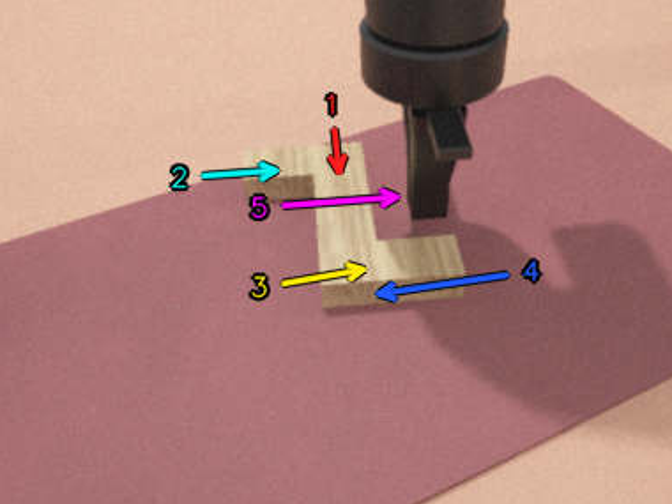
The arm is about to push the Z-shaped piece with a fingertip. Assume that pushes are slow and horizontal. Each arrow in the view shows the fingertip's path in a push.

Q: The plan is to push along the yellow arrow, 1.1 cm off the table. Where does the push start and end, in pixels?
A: From [283, 283] to [363, 269]

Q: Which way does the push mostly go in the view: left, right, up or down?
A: right

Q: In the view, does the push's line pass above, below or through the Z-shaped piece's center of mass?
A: Below it

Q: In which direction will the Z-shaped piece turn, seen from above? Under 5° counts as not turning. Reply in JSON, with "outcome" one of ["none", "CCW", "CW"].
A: {"outcome": "CCW"}
